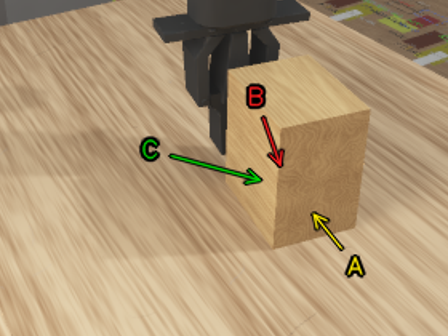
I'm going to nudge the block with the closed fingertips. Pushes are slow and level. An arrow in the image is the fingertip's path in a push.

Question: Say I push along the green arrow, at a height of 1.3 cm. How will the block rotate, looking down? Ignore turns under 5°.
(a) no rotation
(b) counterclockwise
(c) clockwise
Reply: c
